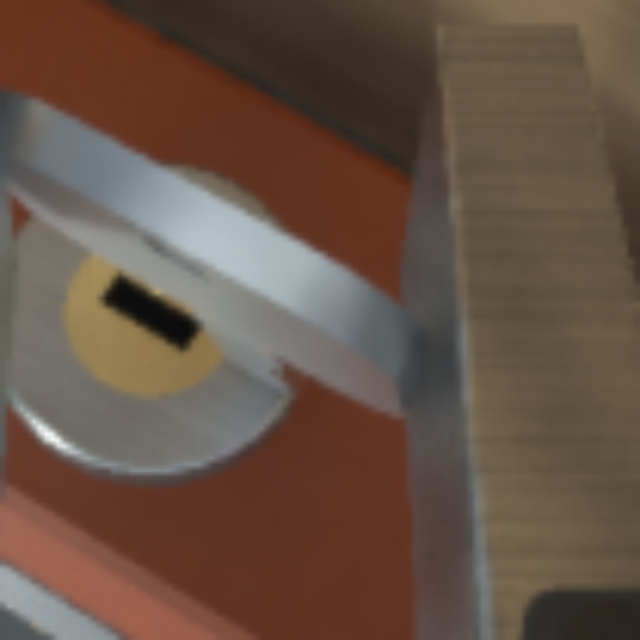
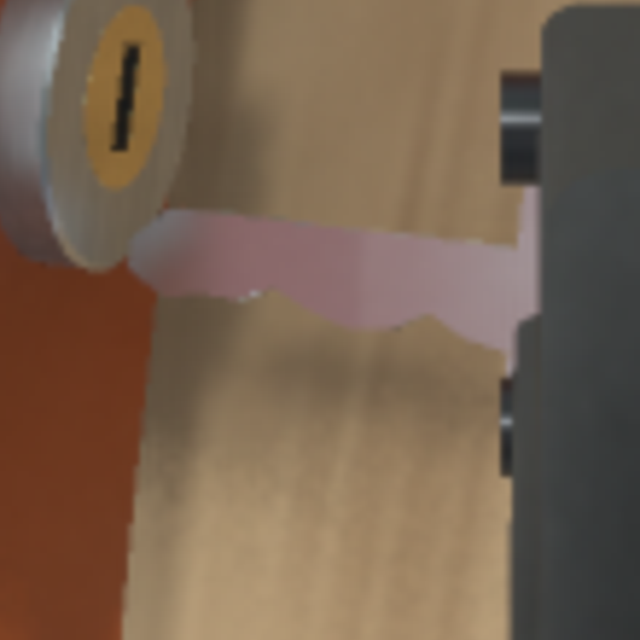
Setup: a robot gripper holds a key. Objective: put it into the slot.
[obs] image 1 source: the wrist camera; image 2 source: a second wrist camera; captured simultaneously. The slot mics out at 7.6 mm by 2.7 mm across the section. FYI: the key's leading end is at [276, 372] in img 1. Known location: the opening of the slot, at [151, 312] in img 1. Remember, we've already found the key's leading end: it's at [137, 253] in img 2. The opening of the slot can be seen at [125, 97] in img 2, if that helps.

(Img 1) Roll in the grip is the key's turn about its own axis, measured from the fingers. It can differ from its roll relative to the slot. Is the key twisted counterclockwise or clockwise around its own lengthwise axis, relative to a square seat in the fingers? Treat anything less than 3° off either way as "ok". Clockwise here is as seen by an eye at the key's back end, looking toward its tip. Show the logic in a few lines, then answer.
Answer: Across its tip, its midline runs from [269, 384] to [283, 360]
Square in the fingers, that would run from [276, 386] to [276, 359]
So it's rolled about 30° clockwise
=> Clockwise

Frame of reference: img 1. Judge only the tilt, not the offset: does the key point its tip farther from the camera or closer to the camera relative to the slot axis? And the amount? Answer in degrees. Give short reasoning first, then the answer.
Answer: Tip at [276, 372]
50 mm back along its center line: [186, 227]
If it were straight, that would be at [303, 105]
The difference has a component of 115.3 px closer to the camera
At about 19.02 px/mm, that's 115.3 / 19.02 = 6.1 mm
Its back end leans asin(6.1 / 50) = 7° that way, so its tip points farther from the camera
=> Farther, 7°

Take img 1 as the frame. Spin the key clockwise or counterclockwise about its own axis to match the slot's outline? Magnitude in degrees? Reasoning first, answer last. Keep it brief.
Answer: Across its tip, its midline runs from [269, 384] to [283, 360]
Matched to the slot, that would run from [269, 384] to [283, 361]
So it's rolled about 1° counterclockwise
=> Clockwise, 1°

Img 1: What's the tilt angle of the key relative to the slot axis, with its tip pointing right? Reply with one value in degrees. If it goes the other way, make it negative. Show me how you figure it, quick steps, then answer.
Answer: Tip at [276, 372]
50 mm back along its center line: [186, 227]
If it were straight, that would be at [303, 105]
The difference has a component of 118.5 px left
At about 20.37 px/mm, that's 118.5 / 20.37 = 5.8 mm
Its back end leans asin(5.8 / 50) = 7° that way, so its tip points right
=> 7

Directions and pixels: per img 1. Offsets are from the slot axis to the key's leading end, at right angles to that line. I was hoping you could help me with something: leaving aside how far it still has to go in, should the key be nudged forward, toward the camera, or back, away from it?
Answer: back

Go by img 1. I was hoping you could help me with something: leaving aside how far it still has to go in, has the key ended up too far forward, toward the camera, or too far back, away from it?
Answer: forward
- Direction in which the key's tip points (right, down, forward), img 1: [0.12, 0.20, 0.97]
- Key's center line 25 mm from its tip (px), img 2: [467, 295]
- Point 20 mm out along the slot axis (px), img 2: [401, 132]
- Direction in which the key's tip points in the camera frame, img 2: [-0.92, -0.13, 0.36]
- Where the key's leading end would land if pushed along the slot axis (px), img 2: [110, 248]
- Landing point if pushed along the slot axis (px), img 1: [276, 380]
